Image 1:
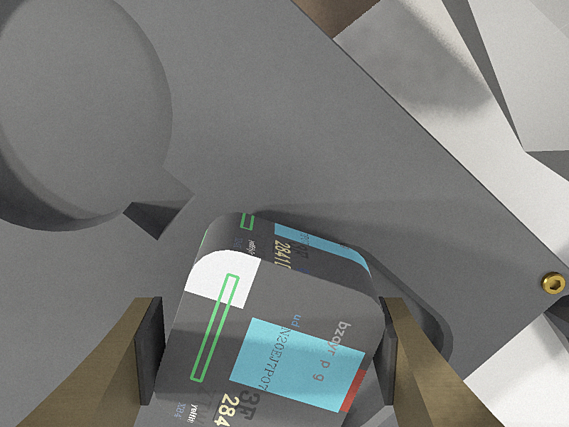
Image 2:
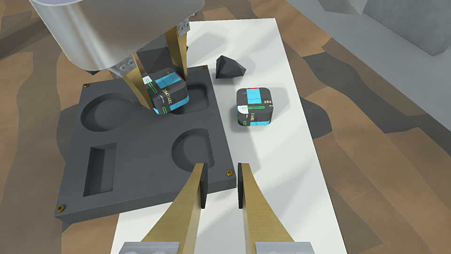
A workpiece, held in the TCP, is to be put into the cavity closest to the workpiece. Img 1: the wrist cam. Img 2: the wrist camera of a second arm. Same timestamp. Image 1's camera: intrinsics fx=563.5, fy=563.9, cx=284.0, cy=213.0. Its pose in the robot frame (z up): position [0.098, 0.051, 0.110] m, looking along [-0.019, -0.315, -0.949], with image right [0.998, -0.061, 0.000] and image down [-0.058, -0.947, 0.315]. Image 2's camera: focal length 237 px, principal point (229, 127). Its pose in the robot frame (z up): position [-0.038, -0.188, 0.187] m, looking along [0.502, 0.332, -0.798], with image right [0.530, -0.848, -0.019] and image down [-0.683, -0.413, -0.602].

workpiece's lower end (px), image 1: (270, 304)
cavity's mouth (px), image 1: (338, 349)
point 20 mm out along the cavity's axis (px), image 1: (346, 395)
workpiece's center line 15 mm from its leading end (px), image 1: (268, 335)
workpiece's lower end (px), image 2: (167, 97)
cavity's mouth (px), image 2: (188, 97)
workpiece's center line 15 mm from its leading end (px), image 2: (164, 88)
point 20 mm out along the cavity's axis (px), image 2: (185, 85)
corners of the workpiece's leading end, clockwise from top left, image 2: (144, 95), (175, 81), (191, 100), (159, 116)
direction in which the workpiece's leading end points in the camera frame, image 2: [0.02, 0.60, 0.80]
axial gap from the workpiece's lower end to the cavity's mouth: 5.0 mm
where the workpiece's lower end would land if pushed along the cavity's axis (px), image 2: (168, 100)
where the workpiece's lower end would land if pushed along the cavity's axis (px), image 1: (270, 295)
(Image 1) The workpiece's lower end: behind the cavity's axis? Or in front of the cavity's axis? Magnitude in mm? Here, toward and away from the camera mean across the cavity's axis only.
17.4 mm in front
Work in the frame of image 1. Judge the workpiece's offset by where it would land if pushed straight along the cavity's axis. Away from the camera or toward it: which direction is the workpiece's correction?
Away from the camera.
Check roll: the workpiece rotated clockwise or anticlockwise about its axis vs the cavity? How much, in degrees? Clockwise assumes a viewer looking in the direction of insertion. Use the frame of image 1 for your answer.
22 degrees anticlockwise
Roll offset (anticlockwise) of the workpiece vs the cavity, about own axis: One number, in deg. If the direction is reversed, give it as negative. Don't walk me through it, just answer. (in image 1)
22
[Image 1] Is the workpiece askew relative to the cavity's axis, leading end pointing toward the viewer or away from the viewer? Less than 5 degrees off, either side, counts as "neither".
neither
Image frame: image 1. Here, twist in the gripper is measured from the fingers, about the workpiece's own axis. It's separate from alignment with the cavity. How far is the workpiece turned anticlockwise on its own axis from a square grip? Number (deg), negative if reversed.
-20
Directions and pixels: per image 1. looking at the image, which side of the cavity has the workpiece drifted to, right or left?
left
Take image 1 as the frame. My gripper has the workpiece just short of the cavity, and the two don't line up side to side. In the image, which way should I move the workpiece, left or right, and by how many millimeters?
Right, 17.0 mm
